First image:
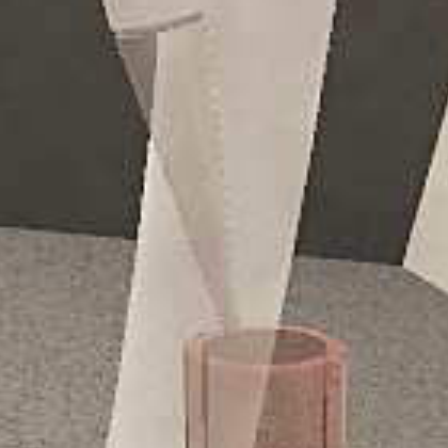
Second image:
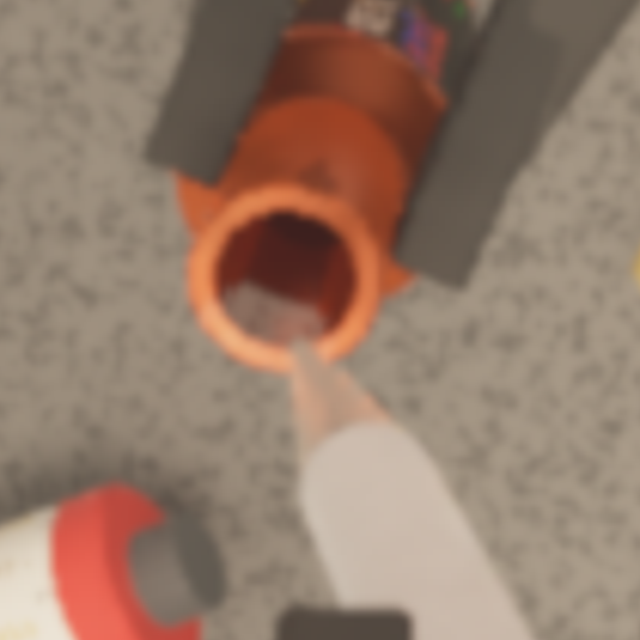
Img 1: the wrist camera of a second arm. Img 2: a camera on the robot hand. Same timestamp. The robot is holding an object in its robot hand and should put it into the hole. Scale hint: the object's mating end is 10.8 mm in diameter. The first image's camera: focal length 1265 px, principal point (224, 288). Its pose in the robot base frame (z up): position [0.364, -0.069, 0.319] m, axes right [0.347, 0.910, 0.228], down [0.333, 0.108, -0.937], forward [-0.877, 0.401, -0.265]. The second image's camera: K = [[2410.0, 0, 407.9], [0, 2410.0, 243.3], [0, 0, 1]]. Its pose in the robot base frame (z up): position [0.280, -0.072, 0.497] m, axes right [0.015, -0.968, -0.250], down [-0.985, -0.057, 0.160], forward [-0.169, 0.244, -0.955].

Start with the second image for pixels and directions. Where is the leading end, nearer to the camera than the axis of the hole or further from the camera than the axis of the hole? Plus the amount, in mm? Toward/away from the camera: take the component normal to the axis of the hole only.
further, 6.2 mm
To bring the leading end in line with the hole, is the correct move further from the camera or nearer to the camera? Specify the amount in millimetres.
nearer, 6.2 mm
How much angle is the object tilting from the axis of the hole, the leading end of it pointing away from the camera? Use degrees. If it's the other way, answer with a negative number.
4
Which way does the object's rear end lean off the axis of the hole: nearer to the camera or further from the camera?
nearer
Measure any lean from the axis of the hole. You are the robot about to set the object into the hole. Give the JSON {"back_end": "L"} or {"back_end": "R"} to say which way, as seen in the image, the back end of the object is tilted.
{"back_end": "R"}
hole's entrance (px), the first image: (265, 346)
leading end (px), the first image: (232, 329)
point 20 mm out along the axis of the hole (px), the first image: (266, 179)
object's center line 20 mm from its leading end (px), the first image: (195, 174)
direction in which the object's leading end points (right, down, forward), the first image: [0.21, 0.92, 0.33]
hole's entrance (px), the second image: (284, 279)
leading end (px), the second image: (300, 348)
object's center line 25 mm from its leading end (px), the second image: (341, 432)
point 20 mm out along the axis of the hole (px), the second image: (264, 342)
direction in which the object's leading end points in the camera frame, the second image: [-0.19, -0.26, 0.95]
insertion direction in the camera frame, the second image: [0.04, -0.27, 0.96]
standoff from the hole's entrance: 0.4 mm
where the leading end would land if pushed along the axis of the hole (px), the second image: (301, 346)
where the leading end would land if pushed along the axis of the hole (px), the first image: (232, 332)
